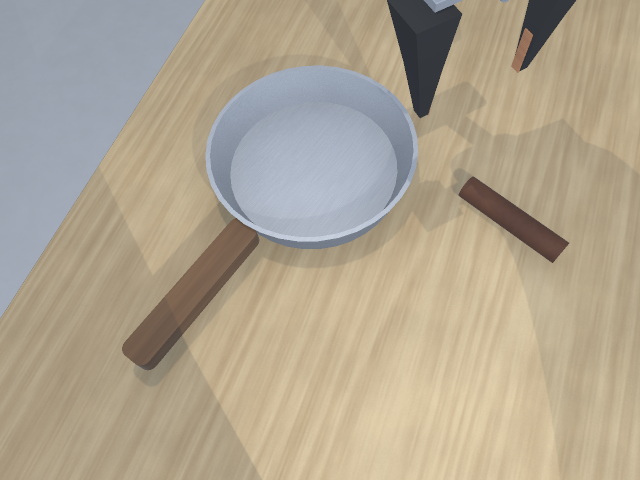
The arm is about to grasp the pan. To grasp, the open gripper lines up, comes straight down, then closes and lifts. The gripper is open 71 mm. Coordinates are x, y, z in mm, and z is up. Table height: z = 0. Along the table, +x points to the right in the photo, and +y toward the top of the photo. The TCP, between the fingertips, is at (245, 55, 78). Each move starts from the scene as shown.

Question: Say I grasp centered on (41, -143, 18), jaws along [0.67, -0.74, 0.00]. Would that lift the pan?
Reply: No.

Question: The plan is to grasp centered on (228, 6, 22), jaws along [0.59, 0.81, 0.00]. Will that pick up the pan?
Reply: No.
